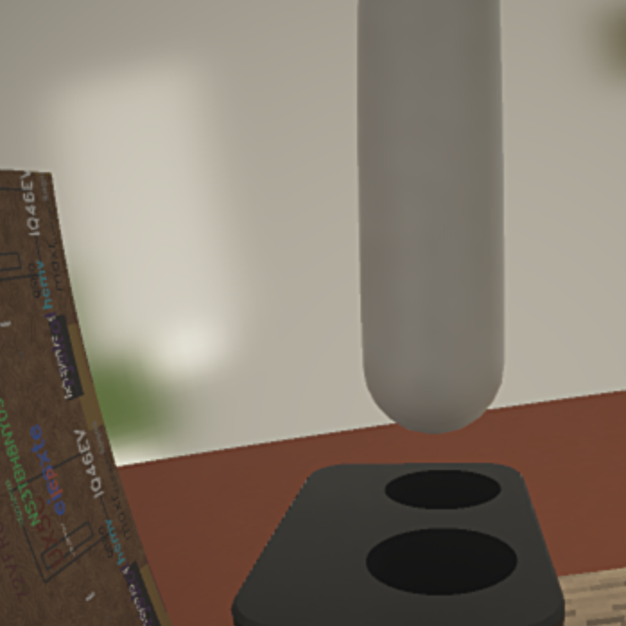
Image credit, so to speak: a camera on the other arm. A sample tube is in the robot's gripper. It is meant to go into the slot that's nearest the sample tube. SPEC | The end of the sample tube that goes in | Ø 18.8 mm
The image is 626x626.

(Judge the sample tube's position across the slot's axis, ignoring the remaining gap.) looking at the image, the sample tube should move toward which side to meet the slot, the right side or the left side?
the right side

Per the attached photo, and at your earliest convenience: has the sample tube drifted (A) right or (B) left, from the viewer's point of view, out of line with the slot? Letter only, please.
B

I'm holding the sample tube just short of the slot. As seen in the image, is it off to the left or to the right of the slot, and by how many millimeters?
To the left, 0.7 mm
